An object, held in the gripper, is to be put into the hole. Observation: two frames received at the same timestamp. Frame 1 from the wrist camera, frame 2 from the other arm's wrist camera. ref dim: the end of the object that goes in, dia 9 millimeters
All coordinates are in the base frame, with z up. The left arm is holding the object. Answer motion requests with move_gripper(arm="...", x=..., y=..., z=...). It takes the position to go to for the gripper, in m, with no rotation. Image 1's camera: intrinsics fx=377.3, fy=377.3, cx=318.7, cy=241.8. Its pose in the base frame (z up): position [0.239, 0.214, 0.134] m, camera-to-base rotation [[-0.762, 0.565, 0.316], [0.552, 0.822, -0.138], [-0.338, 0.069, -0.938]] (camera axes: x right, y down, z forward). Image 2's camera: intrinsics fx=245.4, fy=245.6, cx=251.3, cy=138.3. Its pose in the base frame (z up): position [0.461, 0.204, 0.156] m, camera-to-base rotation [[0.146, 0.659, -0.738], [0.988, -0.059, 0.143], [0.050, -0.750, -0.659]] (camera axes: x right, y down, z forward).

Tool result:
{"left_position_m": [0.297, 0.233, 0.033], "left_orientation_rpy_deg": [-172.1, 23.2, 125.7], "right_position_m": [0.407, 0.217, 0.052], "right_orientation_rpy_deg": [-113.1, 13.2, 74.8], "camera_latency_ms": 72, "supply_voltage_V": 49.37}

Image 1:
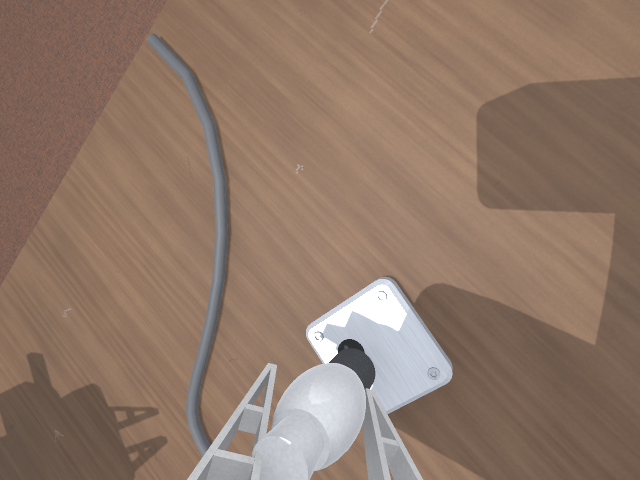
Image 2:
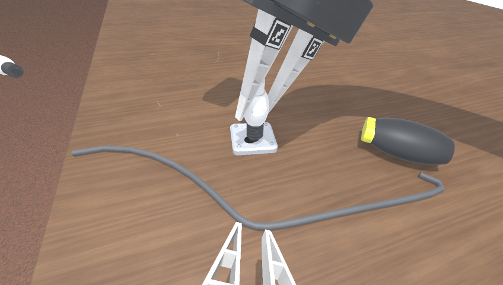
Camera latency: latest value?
72 ms

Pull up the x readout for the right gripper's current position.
0.407 m
